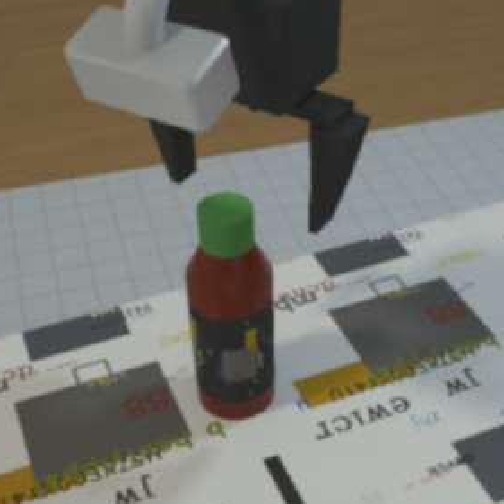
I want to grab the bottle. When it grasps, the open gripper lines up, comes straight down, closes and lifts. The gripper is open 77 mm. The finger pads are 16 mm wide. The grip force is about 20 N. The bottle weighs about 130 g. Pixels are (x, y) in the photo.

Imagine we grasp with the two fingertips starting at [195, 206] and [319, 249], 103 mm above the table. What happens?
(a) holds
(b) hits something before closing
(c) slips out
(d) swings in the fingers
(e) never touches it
e
